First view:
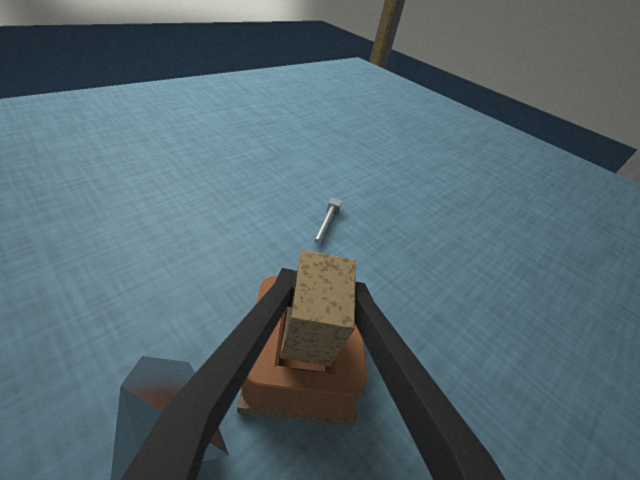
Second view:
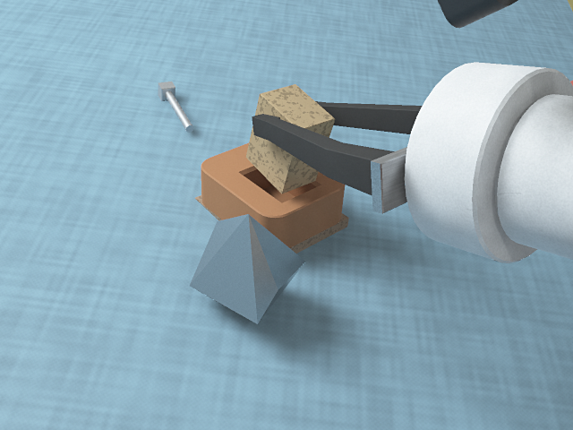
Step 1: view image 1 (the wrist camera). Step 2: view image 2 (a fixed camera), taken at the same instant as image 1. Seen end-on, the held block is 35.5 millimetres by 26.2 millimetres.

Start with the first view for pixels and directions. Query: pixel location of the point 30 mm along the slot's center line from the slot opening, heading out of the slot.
(315, 301)

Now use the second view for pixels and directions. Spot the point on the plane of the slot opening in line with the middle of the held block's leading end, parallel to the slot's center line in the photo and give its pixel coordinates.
(279, 178)

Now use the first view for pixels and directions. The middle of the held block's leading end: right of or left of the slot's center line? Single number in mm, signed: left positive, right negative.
0

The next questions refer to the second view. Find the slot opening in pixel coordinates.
(279, 178)

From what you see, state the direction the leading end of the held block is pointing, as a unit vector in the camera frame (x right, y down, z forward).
[-0.21, 0.70, 0.68]

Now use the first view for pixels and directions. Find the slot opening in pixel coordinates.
(307, 336)

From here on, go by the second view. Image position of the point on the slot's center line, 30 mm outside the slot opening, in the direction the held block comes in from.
(282, 134)

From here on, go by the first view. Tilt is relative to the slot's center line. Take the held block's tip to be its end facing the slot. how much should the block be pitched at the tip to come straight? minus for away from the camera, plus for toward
+11°

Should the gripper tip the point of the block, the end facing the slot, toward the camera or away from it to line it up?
Toward the camera

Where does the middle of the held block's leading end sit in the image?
(308, 330)

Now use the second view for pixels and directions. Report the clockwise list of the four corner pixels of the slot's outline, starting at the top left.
(242, 172), (277, 158), (317, 184), (282, 200)

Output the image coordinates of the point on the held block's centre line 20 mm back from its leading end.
(287, 143)

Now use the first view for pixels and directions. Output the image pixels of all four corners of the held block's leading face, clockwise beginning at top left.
(289, 297), (333, 305), (329, 366), (279, 358)

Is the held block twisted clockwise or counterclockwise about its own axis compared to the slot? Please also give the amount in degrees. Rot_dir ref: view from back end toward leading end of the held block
1° clockwise

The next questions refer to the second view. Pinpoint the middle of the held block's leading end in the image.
(280, 169)

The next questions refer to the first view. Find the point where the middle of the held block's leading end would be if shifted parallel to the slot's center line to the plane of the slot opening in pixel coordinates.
(306, 337)

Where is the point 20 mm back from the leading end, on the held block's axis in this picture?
(315, 313)

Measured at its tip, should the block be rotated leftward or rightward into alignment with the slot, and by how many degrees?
Rightward, 4°

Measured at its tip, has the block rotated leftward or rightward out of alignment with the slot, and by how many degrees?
Leftward, 4°
